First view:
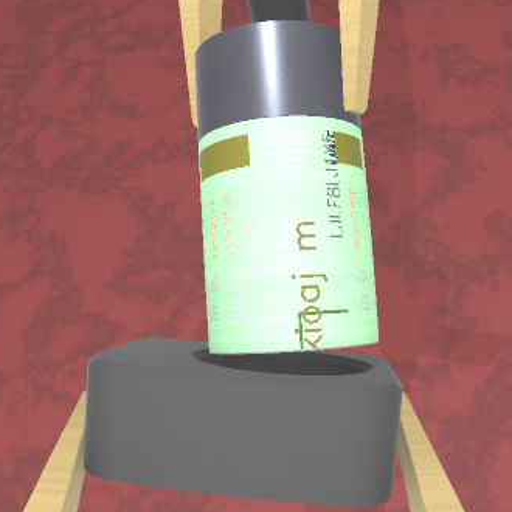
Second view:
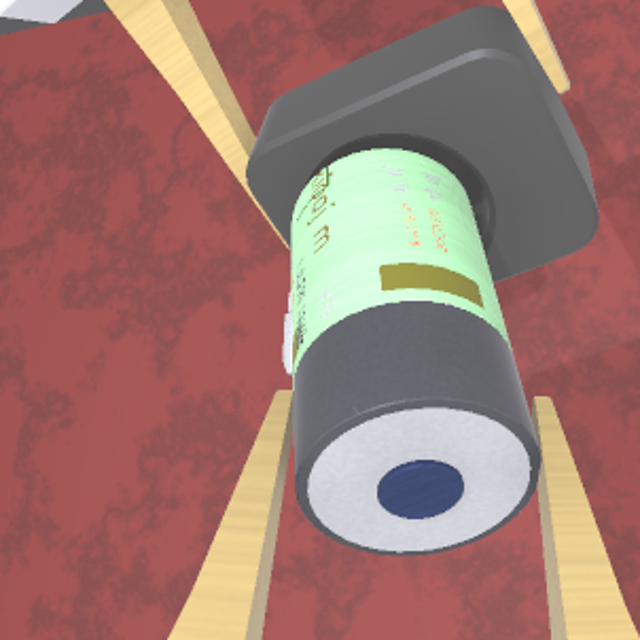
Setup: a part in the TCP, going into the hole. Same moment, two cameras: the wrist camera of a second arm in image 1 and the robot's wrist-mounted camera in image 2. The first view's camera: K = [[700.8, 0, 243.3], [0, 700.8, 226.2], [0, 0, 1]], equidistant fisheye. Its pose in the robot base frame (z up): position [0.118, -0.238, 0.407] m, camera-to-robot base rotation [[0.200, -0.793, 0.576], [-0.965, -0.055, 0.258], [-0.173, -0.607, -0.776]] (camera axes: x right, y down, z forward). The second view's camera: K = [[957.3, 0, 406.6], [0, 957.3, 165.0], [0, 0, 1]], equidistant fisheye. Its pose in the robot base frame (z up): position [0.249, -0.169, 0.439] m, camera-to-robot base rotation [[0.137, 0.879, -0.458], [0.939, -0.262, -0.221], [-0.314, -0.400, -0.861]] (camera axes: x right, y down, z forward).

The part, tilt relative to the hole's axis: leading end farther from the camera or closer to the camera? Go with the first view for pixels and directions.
Closer
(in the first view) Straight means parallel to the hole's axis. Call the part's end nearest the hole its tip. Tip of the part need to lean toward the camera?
No
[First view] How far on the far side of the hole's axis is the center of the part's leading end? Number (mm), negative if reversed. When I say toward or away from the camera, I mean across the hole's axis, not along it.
-1
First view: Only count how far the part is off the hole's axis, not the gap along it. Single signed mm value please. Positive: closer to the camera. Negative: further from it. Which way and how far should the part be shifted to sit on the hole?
-1
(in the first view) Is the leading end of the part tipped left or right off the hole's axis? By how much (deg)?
8° right
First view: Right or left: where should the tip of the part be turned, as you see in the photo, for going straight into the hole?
left
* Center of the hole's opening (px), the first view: [282, 360]
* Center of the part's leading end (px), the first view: [294, 349]
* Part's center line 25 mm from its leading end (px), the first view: [286, 222]
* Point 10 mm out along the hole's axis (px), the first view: [285, 309]
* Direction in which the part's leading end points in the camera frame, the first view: [0.06, 0.99, -0.15]
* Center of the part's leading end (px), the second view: [382, 226]
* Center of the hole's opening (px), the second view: [397, 219]
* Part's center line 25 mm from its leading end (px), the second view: [394, 314]
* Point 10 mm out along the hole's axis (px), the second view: [393, 251]
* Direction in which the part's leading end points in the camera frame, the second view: [-0.10, -0.51, 0.85]
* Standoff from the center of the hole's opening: 3 mm
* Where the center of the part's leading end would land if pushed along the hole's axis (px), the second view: [383, 218]
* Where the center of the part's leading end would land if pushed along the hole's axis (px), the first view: [293, 362]
